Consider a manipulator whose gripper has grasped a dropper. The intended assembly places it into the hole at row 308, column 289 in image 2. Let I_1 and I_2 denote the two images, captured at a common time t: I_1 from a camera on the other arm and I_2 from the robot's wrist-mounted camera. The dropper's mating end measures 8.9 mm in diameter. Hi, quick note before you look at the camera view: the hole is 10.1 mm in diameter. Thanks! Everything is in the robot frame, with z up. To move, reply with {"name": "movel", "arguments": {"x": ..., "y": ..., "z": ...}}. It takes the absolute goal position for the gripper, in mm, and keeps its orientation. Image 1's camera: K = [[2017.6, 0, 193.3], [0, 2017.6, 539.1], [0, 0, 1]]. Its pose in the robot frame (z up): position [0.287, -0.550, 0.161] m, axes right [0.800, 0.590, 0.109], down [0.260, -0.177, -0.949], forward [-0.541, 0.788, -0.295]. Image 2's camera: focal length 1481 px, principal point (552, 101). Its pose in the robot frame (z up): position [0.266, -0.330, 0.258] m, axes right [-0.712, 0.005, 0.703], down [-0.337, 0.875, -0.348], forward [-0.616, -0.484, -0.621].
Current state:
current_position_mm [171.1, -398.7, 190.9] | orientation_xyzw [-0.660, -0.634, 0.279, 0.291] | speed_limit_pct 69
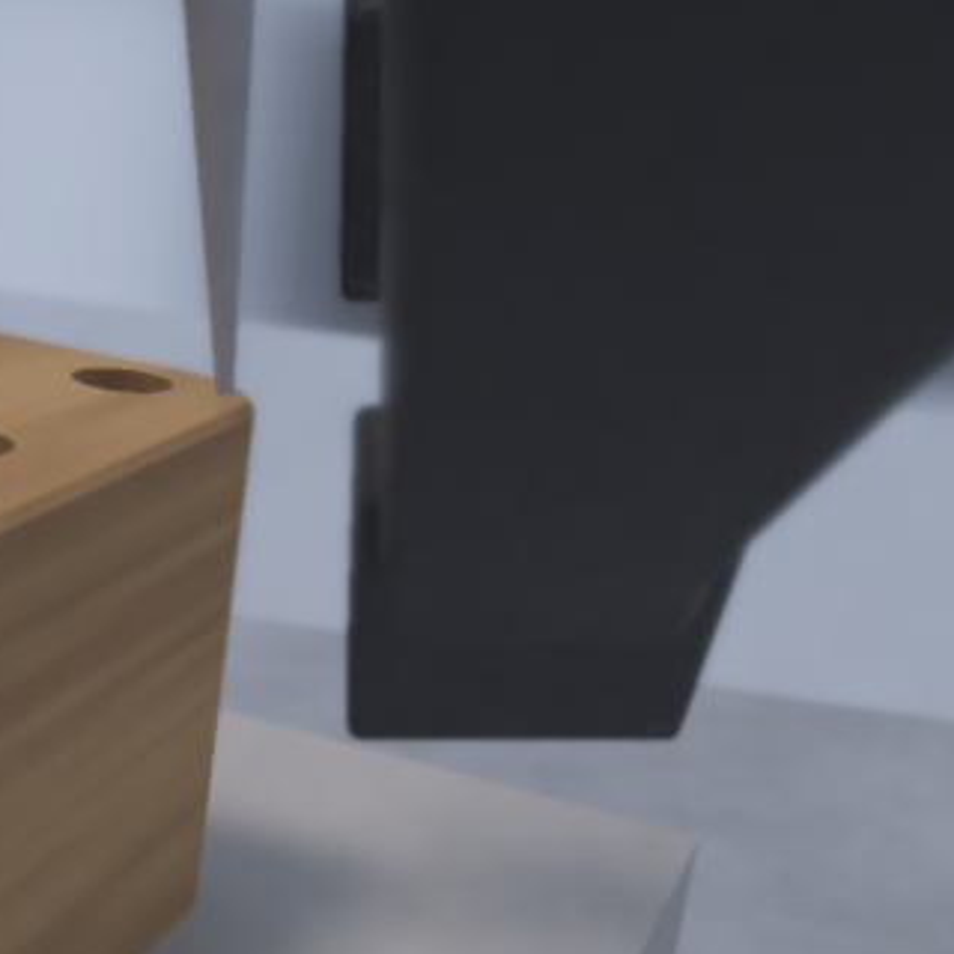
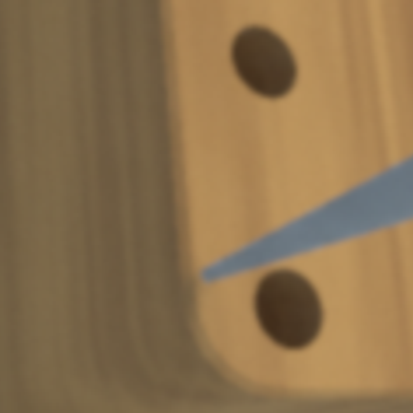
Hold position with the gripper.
{"name": "movel", "arguments": {"x": 171.1, "y": -398.7, "z": 190.9}}
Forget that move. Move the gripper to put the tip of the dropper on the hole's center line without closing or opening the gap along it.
{"name": "movel", "arguments": {"x": 158.6, "y": -398.4, "z": 190.9}}
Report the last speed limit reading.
69%
